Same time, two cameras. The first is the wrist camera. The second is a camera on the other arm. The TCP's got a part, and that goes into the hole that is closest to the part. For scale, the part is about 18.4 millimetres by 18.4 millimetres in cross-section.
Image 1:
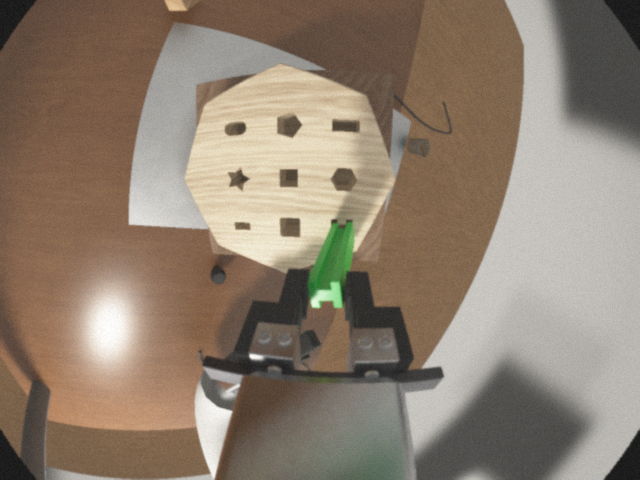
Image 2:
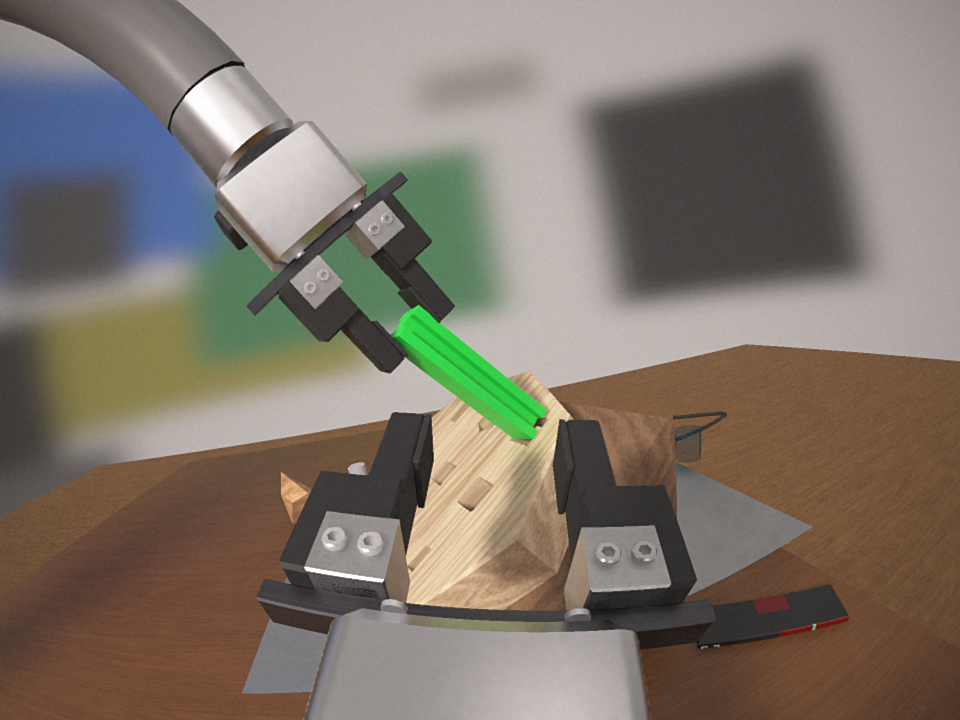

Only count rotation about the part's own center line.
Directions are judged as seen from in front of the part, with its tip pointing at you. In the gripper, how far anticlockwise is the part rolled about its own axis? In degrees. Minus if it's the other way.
-10
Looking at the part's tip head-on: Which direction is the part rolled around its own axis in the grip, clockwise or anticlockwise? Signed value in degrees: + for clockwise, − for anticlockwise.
10
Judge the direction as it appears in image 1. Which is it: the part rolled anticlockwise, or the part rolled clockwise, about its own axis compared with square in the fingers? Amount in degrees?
Anticlockwise, 10°
